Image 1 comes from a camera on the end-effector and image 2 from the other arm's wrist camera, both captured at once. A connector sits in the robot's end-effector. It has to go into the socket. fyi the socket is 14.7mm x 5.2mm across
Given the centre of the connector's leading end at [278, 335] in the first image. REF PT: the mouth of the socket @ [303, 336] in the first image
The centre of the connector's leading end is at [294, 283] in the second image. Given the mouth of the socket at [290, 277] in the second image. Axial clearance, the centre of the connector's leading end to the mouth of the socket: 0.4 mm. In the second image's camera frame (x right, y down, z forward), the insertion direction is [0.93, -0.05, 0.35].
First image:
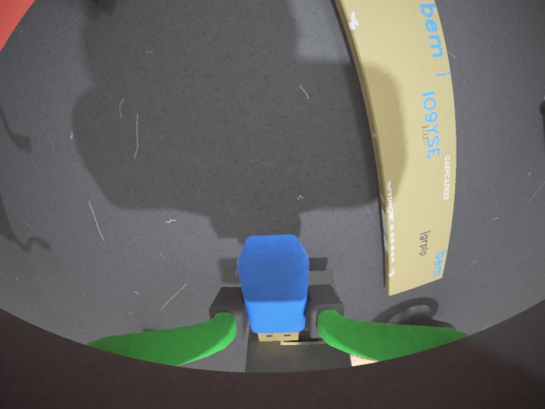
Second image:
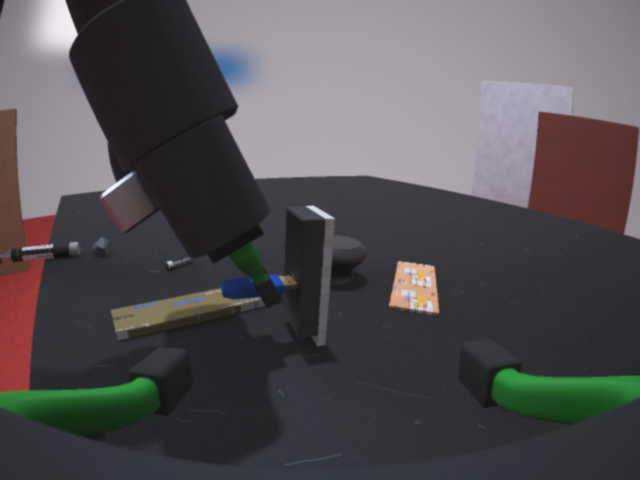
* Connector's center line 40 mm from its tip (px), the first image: [272, 259]
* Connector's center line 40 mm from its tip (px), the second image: [231, 288]
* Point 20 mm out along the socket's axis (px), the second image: [260, 279]
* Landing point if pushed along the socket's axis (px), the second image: [294, 282]
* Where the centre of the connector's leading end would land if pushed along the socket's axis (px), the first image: [278, 336]
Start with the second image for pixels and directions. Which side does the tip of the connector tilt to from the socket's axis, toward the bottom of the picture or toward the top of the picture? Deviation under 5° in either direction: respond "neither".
neither
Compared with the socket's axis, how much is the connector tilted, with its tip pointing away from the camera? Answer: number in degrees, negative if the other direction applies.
1.5
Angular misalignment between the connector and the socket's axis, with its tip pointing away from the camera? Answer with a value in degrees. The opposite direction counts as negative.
1.5
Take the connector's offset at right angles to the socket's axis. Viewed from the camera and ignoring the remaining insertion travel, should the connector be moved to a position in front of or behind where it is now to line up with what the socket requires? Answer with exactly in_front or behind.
behind
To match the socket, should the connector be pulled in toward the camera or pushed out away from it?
Pushed out
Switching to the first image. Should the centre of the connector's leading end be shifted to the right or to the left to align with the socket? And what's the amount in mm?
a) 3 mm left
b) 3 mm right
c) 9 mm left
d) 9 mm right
d
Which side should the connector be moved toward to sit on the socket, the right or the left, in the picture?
right
